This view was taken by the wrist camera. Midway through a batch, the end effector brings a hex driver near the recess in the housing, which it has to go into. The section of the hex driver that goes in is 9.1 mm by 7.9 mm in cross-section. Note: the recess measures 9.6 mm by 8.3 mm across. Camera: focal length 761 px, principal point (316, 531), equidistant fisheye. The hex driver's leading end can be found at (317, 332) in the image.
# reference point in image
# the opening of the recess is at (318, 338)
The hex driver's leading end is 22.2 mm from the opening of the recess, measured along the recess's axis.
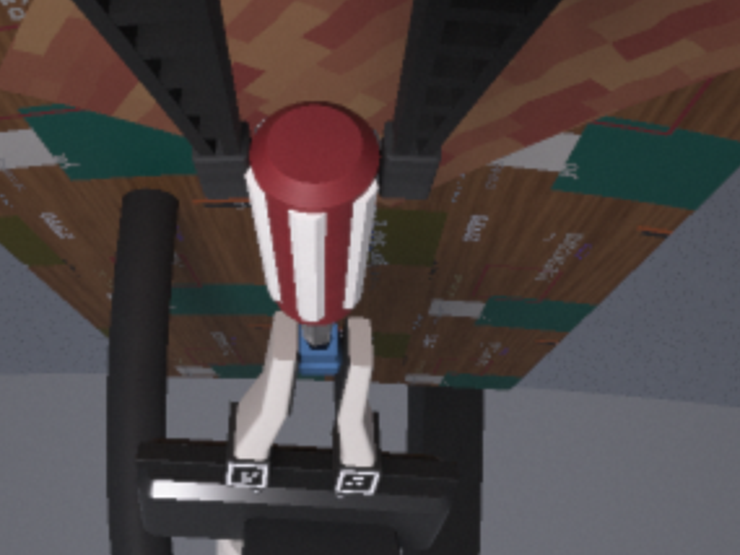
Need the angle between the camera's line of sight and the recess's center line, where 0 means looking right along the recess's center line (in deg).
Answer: 16.0
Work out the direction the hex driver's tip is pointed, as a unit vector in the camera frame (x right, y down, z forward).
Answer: [0.01, 0.03, 1.00]
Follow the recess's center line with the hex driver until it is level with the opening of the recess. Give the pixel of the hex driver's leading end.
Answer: (317, 351)
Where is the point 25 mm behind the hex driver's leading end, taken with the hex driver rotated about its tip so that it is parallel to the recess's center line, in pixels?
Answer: (317, 306)
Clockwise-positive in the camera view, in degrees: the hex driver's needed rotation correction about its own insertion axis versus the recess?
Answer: 15.1°
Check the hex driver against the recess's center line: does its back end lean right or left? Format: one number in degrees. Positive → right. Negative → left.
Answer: -0.3
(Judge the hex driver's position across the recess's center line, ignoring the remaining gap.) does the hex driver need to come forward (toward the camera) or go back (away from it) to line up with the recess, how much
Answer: back, 4.7 mm
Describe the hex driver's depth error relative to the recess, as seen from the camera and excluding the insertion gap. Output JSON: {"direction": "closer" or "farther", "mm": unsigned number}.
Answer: {"direction": "closer", "mm": 4.7}
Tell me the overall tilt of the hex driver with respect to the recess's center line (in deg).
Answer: 0.4
